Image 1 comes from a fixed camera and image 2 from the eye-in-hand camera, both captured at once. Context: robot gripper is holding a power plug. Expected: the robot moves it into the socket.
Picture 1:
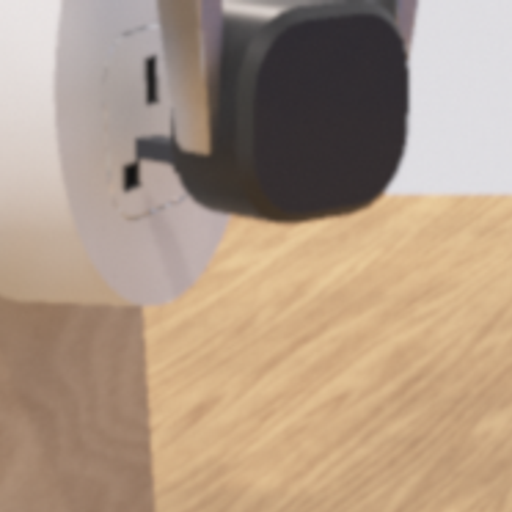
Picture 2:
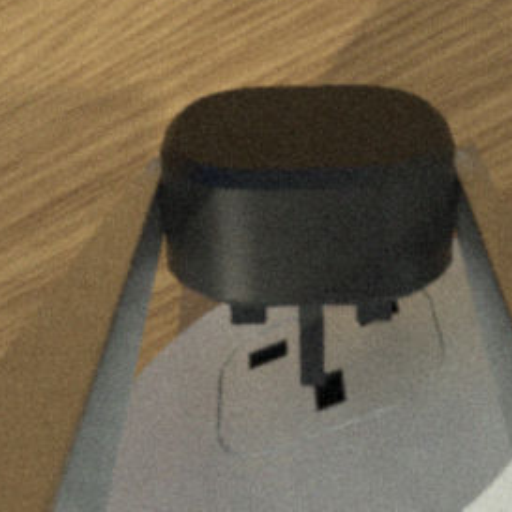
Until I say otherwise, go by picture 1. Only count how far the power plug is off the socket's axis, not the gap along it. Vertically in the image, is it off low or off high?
High
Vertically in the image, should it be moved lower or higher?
Lower
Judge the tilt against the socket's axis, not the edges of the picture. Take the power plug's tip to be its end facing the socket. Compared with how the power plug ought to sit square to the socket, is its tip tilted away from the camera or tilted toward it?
Away from the camera
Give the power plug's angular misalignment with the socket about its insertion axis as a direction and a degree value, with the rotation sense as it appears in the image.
clockwise 2 deg
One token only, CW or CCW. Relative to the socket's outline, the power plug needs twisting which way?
CCW
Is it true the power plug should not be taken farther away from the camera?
No
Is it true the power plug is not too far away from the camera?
Yes
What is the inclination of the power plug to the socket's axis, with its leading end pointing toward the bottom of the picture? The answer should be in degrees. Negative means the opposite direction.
-5
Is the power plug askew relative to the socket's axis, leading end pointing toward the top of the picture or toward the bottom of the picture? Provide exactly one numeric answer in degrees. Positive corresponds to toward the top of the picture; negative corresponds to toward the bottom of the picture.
5
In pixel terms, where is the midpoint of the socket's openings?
(153, 118)
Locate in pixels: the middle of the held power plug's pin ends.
(186, 91)
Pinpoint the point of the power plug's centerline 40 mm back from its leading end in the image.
(329, 113)
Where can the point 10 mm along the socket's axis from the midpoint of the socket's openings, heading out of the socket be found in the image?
(199, 119)
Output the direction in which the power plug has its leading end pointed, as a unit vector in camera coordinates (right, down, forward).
[-0.66, -0.26, 0.71]
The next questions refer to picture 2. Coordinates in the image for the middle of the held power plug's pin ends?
(311, 348)
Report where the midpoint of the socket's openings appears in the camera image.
(326, 363)
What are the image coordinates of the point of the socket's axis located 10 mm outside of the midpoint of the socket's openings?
(304, 319)
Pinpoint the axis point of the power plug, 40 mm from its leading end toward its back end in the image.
(307, 128)
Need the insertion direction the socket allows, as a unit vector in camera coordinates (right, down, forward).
[0.38, 0.86, 0.34]
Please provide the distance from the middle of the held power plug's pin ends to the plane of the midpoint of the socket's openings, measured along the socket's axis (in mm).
7 mm
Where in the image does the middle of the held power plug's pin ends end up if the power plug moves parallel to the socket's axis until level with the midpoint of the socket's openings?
(328, 382)
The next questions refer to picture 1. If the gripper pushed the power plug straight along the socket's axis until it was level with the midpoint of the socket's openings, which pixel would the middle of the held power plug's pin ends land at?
(152, 91)
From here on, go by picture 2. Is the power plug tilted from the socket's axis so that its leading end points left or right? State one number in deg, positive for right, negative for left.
-21
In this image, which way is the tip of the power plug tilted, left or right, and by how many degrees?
Left, 21 degrees
